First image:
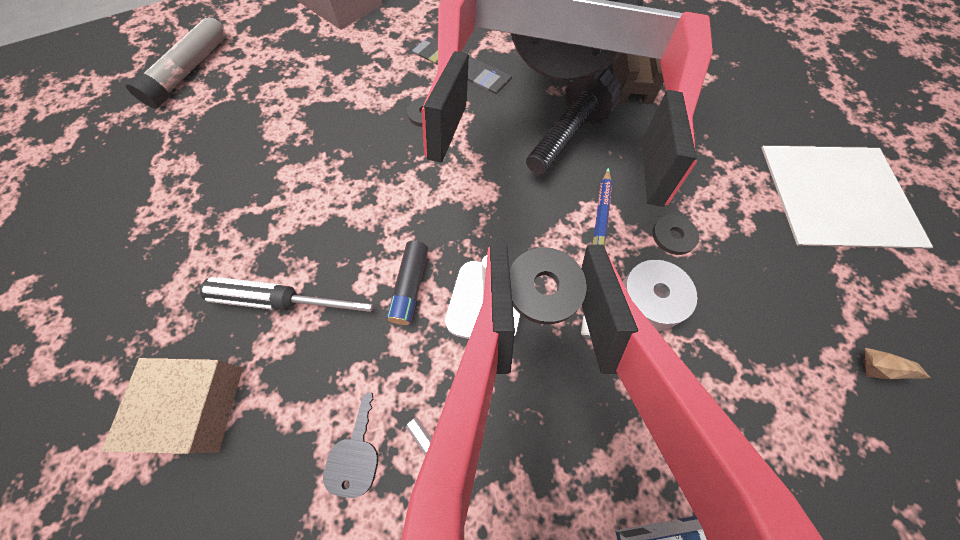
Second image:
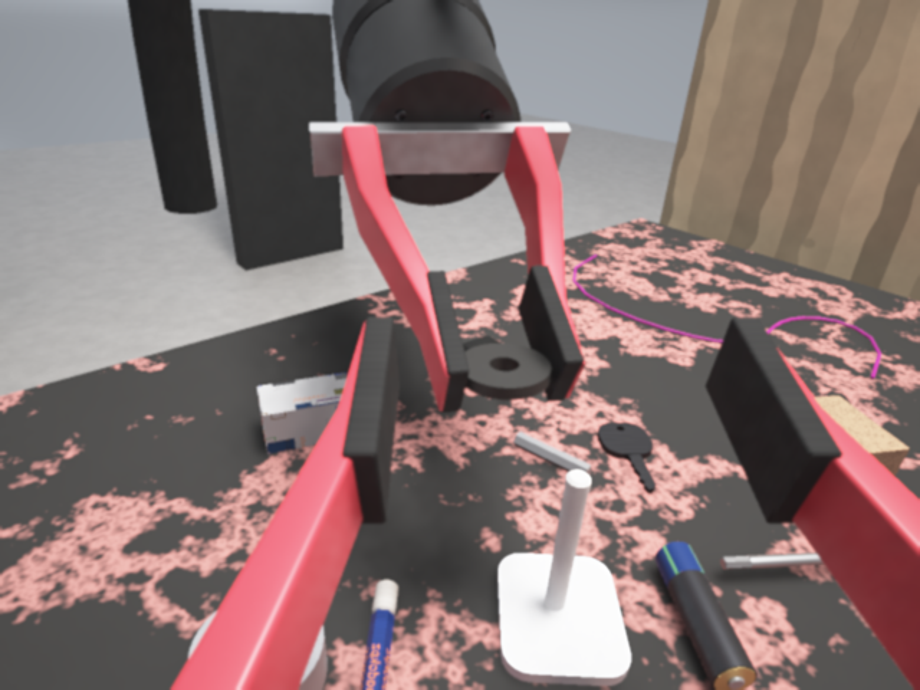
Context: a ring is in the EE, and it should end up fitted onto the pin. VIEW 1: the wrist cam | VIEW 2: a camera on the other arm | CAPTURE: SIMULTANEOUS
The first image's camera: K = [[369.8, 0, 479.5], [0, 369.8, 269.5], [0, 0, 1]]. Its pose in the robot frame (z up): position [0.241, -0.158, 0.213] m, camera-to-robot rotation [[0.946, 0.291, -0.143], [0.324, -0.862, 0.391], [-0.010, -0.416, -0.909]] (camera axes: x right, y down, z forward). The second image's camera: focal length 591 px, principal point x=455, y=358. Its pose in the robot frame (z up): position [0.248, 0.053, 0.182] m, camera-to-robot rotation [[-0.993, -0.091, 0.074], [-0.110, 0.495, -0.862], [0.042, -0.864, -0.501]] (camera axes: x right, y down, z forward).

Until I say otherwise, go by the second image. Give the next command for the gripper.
Shift the ring 26.7 mm right and 12.2 mm towards the camera. Then push it straight on.
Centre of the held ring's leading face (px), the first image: x=544, y=287
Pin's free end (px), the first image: x=490, y=261
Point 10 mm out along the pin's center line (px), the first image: x=490, y=250
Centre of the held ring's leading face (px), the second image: x=503, y=376
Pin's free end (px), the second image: x=579, y=476
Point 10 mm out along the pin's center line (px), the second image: x=584, y=450
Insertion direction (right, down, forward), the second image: [-0.04, 0.86, 0.50]
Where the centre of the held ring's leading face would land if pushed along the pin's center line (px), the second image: x=497, y=437
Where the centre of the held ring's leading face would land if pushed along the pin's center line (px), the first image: x=536, y=307
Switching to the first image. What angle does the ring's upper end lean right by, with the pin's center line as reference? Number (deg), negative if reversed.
1
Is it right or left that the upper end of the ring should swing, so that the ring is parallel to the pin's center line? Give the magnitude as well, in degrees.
1 degree left
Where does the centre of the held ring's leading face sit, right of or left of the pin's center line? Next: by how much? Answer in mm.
23.3 mm right
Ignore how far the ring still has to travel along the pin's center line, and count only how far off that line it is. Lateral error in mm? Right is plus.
23.3 mm
